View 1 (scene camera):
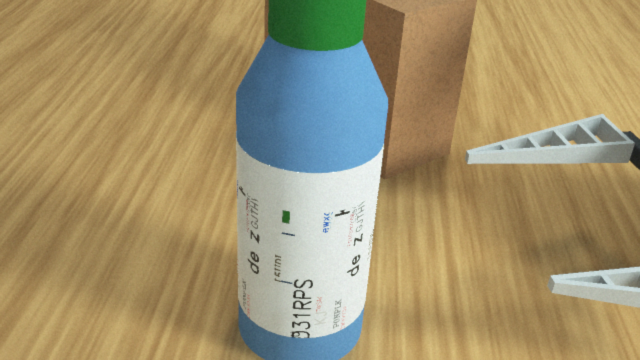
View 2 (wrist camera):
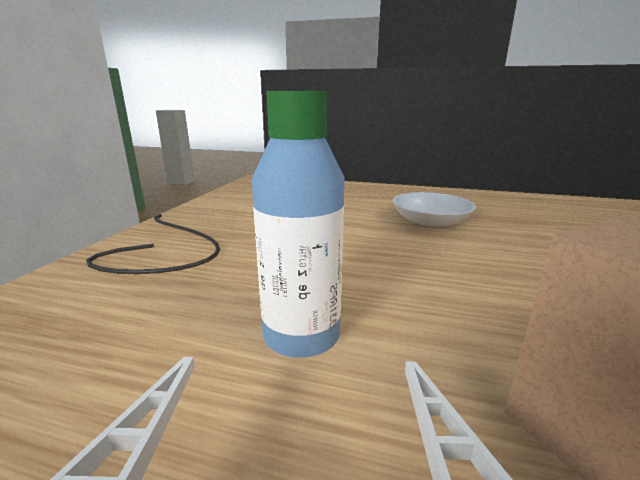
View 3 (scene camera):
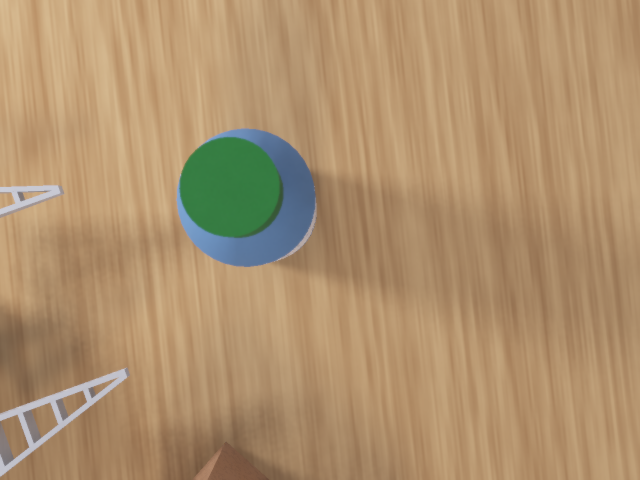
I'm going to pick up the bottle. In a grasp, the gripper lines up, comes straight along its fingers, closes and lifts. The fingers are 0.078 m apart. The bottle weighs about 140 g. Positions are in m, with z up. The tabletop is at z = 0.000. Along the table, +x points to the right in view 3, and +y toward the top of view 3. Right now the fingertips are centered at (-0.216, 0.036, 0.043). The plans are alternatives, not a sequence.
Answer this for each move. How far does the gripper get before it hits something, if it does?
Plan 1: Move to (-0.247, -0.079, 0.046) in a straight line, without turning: All the way
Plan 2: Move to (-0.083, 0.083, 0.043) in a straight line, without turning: About 0.128 m
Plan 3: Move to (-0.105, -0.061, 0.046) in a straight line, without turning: About 0.054 m
